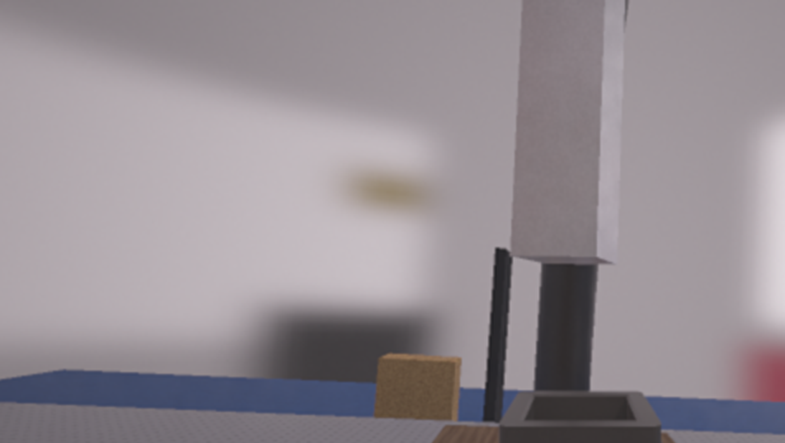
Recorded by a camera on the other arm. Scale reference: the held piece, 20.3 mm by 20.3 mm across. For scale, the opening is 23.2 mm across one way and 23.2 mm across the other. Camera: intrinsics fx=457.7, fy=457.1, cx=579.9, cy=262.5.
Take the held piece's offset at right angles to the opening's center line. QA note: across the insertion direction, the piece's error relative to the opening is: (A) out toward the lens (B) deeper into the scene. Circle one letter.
B

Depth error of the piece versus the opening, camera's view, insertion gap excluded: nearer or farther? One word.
farther

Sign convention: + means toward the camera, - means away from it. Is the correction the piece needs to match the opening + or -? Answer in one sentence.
The correction is +.

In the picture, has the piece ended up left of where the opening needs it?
Yes

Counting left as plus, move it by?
-3.2 mm

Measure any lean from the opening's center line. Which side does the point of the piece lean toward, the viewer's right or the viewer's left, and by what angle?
The viewer's left, 2°

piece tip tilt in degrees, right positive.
-2
